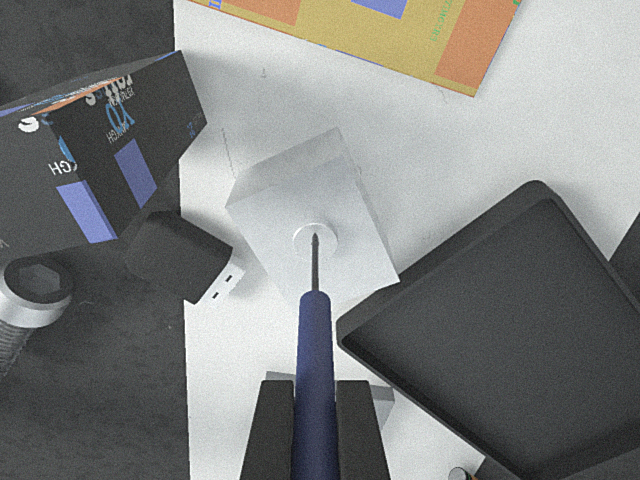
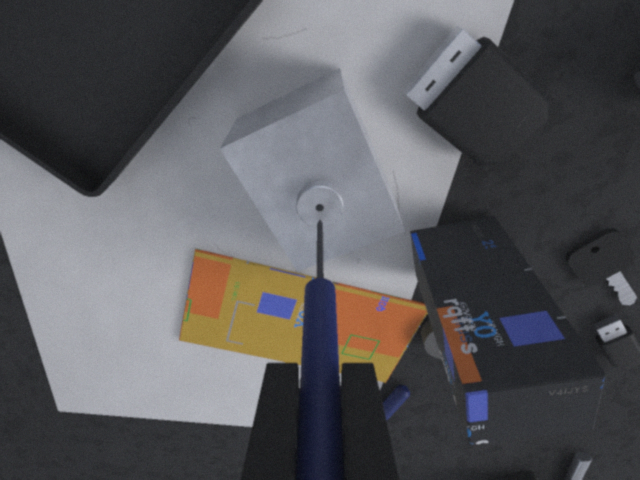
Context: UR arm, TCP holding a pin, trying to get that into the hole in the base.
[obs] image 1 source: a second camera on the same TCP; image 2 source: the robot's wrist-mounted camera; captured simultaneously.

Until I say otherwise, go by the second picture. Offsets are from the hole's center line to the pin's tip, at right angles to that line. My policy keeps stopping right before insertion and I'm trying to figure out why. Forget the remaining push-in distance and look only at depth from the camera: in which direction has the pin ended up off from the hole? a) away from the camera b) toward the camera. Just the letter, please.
a
